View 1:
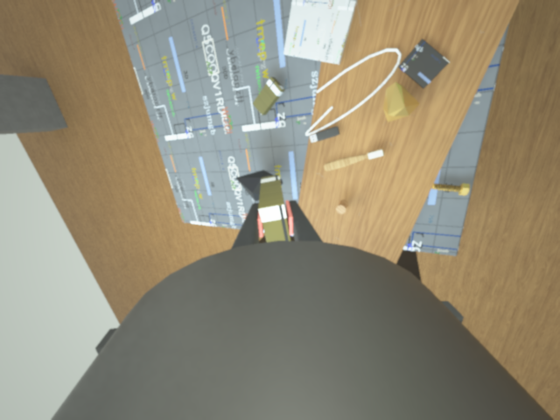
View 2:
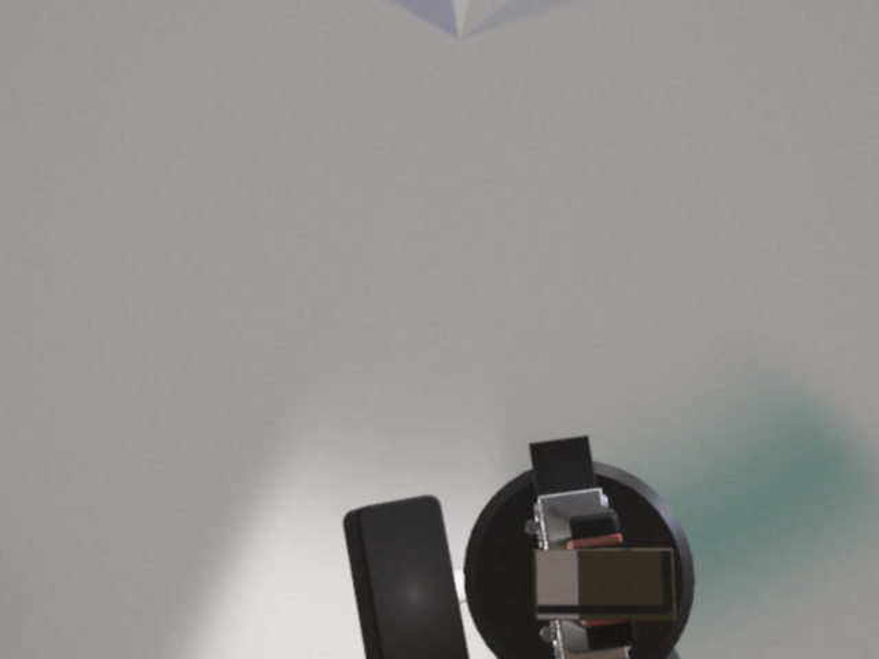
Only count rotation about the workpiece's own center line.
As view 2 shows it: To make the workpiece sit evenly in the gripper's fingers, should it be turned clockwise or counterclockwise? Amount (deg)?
counterclockwise, 7 degrees
